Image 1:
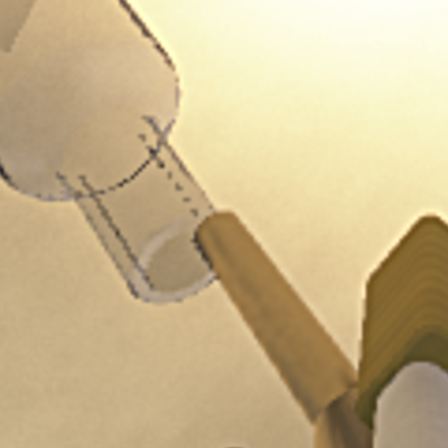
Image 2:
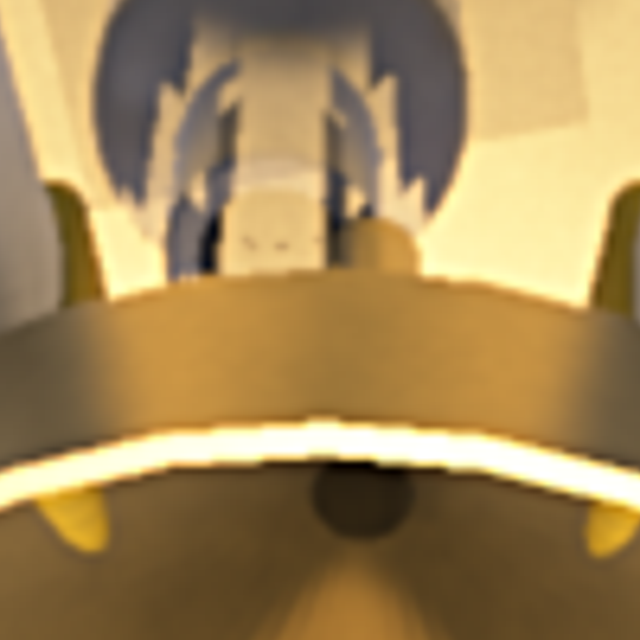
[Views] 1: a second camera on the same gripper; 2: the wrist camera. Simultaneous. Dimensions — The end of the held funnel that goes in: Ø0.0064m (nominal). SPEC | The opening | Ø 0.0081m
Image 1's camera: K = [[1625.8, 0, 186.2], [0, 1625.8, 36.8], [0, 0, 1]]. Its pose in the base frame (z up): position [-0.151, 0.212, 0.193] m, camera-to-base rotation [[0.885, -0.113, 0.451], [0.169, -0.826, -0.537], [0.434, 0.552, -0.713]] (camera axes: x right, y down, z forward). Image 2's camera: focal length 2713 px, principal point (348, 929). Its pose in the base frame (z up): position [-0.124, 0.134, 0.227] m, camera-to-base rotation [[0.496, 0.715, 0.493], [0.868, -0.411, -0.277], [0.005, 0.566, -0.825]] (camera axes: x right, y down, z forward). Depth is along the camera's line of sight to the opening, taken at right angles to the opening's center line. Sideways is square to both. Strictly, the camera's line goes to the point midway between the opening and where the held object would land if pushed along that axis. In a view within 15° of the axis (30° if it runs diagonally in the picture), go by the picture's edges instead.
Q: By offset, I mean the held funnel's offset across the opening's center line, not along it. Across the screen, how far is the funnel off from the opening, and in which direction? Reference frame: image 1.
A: 4.6 mm to the right
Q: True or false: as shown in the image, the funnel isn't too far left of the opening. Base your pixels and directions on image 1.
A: True
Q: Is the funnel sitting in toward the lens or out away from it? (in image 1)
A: in
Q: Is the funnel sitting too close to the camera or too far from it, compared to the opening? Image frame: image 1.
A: Too close
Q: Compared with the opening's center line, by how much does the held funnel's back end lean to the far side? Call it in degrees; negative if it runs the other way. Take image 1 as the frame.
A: 5
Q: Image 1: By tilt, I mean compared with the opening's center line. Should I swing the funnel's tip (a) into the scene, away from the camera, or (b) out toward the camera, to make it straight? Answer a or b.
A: a
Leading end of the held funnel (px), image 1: (215, 229)
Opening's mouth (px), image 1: (182, 262)
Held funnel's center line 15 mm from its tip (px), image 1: (292, 338)
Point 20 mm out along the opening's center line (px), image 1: (275, 403)
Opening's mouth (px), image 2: (272, 262)
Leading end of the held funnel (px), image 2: (373, 261)
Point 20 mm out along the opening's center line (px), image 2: (265, 416)
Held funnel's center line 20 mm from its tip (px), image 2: (364, 449)
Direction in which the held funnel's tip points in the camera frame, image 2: [0.03, -0.63, 0.77]
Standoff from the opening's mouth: 1.2 mm
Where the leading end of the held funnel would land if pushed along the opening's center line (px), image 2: (373, 253)
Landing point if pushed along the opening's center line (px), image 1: (210, 221)
